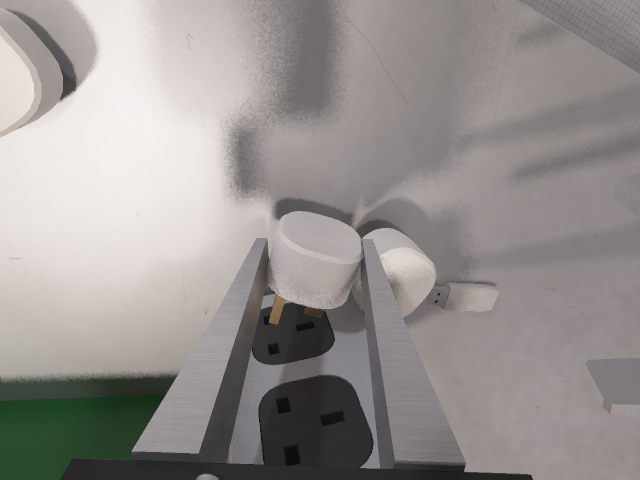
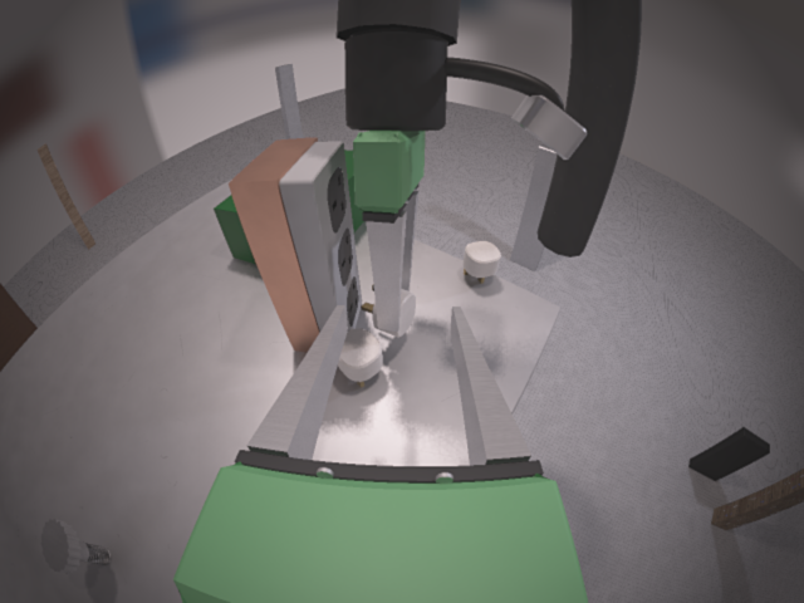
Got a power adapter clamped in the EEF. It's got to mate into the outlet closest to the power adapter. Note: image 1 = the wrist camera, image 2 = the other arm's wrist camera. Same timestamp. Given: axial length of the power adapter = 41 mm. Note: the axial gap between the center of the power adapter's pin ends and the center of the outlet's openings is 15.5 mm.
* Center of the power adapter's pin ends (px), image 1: [296, 310]
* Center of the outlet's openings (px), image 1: [290, 329]
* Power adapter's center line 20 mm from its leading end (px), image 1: [308, 274]
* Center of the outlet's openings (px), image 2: [352, 301]
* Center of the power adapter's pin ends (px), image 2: [367, 301]
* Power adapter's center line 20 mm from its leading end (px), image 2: [386, 308]
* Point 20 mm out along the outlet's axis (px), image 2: [373, 303]
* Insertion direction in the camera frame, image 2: [-0.99, -0.09, 0.10]
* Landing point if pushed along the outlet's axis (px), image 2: [351, 300]
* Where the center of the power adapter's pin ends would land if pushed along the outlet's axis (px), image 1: [300, 336]

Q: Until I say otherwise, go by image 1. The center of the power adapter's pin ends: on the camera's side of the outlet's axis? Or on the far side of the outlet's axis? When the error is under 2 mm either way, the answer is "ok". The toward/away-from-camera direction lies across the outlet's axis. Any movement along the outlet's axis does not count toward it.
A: Camera's side

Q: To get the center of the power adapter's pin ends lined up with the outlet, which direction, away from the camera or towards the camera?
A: Away

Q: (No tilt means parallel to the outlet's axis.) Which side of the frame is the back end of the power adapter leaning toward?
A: Right

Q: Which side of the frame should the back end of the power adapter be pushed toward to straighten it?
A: Left

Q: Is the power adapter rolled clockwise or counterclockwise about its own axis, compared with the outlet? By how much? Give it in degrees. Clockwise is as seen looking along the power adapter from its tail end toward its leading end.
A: 14 deg clockwise

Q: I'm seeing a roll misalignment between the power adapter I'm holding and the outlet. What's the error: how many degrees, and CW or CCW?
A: 14° CW

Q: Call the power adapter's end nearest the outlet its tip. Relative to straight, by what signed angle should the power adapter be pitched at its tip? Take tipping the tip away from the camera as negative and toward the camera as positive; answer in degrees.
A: +3°

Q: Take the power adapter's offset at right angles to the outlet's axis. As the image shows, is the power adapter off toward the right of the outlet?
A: Yes

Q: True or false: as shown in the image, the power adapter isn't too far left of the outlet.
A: True

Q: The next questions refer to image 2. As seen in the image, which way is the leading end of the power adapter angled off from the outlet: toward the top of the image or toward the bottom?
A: top

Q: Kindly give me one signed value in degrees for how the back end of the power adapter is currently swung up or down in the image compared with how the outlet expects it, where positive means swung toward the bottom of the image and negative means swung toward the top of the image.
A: +13°

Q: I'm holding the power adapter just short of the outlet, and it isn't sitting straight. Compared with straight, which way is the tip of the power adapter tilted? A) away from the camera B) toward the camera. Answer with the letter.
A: A
